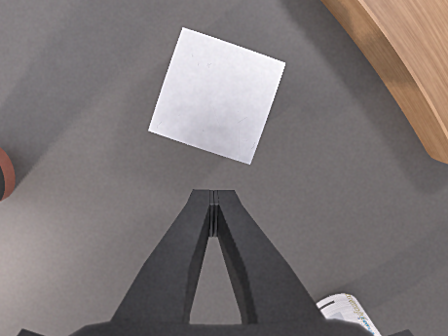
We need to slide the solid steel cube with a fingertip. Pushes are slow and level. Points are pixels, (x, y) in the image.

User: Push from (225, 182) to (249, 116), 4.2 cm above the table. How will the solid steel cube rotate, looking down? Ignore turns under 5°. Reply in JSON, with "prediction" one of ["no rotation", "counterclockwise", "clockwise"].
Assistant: {"prediction": "counterclockwise"}
